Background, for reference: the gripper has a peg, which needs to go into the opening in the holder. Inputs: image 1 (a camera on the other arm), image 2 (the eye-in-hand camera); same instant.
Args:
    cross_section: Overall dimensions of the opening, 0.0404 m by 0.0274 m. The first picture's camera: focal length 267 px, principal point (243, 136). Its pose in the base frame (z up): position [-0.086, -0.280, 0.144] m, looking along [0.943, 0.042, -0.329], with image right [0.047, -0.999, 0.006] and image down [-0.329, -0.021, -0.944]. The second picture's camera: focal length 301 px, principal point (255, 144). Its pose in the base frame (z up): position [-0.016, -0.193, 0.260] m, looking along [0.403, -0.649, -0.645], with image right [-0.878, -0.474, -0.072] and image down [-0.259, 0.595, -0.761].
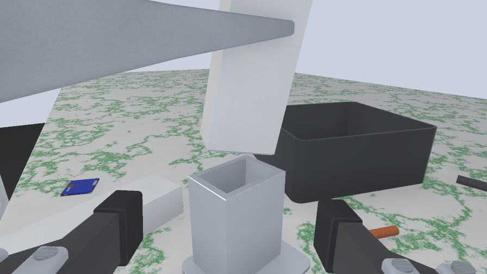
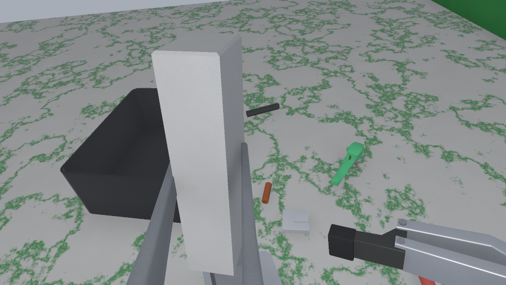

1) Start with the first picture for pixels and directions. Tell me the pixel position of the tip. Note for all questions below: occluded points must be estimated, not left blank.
(235, 144)
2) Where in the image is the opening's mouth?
(237, 173)
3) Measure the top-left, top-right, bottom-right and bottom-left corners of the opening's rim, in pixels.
(197, 176), (245, 157), (275, 170), (226, 193)
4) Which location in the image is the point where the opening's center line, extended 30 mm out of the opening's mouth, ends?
(237, 127)
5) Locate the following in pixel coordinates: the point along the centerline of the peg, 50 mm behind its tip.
(252, 60)
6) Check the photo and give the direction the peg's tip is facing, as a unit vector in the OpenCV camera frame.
[-0.19, 0.93, 0.31]
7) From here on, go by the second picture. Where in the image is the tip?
(220, 247)
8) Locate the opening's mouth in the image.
(228, 261)
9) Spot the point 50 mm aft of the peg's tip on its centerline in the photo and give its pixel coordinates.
(214, 184)
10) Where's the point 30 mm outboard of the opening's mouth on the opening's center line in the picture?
(222, 236)
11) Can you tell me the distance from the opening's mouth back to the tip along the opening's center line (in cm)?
1.8 cm
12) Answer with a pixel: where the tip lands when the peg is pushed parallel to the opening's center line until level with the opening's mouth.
(224, 261)
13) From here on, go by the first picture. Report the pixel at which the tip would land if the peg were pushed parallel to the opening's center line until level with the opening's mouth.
(235, 171)
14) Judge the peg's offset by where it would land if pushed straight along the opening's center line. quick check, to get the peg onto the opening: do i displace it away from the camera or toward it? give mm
toward the camera, 2 mm
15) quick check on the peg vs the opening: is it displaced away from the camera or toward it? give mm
away from the camera, 2 mm
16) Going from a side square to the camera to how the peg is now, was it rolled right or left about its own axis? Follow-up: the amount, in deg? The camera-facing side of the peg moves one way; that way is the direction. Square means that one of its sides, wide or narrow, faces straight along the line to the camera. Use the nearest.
right, 19 degrees
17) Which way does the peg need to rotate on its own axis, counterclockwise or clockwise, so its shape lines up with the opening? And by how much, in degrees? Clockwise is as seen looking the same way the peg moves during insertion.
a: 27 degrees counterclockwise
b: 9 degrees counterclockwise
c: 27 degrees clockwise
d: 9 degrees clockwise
a
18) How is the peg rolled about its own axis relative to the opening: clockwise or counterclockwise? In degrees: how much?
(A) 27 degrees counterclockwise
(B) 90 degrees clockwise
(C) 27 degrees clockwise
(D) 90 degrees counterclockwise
C
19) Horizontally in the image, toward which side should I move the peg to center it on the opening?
The right.
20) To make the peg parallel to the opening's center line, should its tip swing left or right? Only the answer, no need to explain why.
right
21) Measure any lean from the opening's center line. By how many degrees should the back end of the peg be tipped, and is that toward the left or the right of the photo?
11°, toward the left.
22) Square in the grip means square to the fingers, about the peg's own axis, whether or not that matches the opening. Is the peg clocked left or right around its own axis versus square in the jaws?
left
